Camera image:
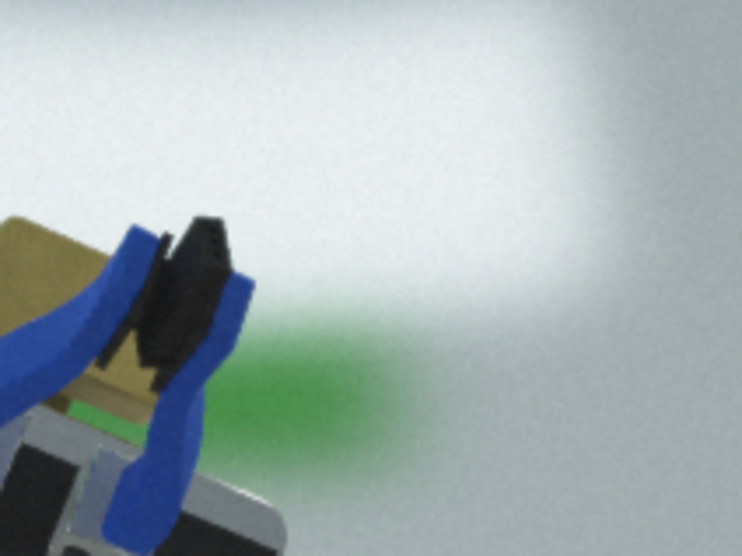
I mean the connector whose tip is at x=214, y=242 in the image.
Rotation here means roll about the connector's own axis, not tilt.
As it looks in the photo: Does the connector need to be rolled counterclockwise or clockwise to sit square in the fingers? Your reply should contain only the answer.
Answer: Clockwise
